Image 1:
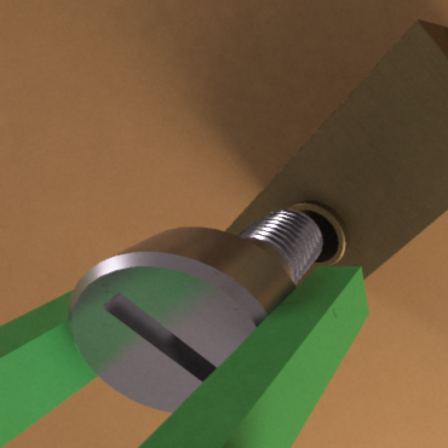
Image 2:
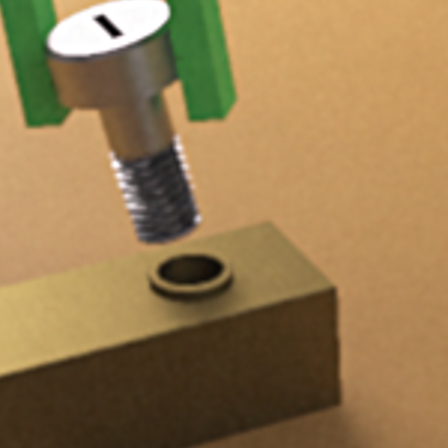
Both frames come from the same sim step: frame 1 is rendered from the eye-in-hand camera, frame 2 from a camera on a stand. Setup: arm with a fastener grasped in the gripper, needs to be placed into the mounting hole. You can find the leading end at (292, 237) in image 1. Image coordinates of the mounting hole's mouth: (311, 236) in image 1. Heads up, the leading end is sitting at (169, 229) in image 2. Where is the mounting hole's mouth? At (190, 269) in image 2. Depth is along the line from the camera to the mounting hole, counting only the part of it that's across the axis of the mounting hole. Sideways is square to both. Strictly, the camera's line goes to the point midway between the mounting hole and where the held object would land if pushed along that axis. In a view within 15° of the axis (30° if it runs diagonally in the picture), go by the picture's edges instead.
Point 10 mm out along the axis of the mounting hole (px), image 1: (292, 249)
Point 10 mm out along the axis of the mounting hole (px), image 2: (188, 232)
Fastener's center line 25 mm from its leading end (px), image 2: (140, 133)
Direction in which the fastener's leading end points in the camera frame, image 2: [0.22, 0.89, 0.40]
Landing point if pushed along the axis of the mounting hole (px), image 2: (173, 278)
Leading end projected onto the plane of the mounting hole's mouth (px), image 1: (317, 221)
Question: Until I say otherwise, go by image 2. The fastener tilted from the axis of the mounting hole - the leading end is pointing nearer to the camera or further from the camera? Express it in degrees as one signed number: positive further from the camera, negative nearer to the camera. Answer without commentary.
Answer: -2.9
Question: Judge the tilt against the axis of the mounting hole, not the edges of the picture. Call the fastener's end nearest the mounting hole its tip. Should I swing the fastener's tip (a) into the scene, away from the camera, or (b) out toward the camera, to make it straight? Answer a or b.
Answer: a
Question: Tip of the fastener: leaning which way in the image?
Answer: Right
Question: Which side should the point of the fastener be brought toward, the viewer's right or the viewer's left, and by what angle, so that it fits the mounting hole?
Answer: The viewer's left, 11.7°
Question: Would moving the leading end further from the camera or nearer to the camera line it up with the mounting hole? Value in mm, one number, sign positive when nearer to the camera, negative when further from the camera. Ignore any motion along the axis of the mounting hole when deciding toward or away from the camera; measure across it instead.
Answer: -3.6
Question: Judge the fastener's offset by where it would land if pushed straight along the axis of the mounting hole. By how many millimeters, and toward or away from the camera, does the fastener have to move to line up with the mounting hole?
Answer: 3.6 mm away from the camera.
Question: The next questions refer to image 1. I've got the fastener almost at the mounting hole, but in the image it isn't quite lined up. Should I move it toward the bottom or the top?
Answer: bottom
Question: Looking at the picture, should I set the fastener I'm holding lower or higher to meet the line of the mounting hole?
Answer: lower
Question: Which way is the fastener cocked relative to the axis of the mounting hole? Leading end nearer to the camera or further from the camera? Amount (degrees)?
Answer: 11.0 degrees further
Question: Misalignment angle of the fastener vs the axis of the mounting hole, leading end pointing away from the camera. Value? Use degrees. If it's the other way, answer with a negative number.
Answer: 11.0
